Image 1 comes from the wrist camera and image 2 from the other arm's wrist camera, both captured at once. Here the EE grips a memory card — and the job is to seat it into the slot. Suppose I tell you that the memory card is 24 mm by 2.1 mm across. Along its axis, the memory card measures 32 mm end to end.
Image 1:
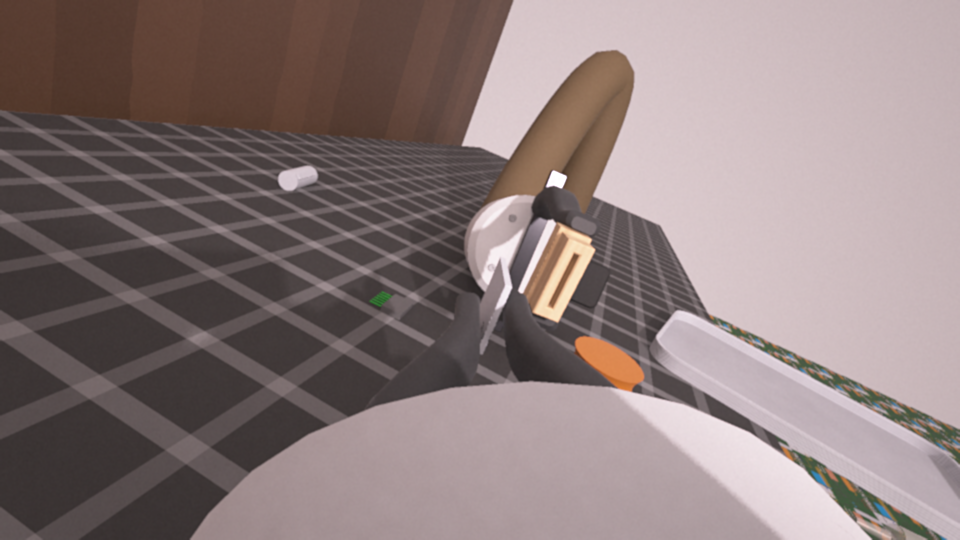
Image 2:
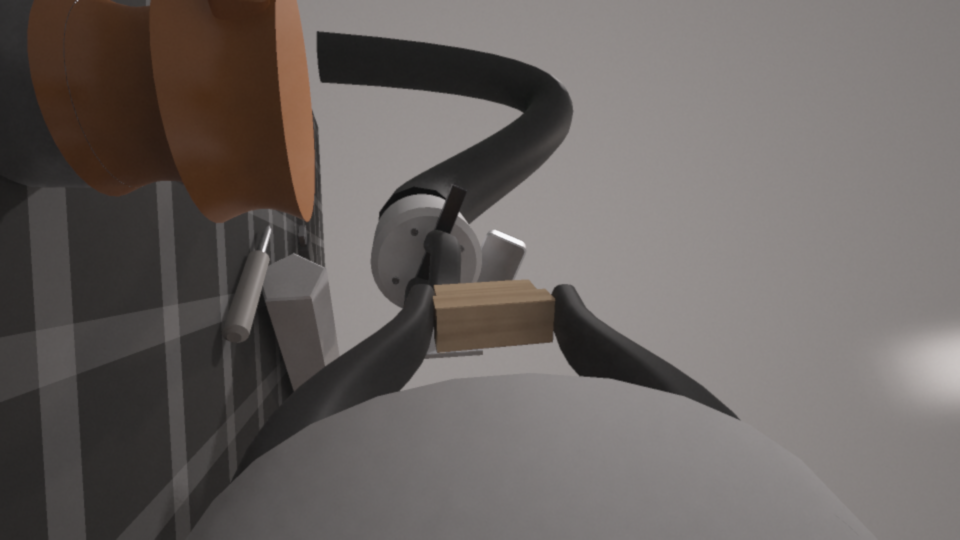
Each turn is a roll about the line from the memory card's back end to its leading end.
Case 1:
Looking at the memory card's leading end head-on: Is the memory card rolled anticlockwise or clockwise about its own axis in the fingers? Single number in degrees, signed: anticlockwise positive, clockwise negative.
21.5
